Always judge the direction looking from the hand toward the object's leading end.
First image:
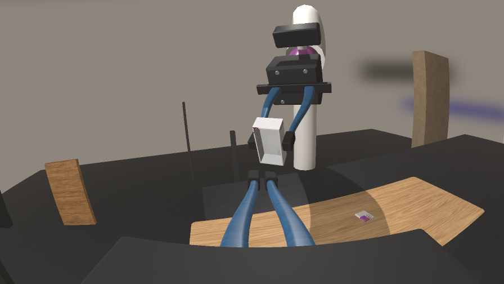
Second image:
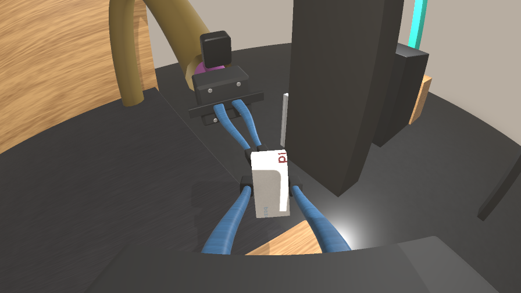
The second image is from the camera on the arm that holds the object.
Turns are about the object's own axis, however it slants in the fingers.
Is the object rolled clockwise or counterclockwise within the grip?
counterclockwise
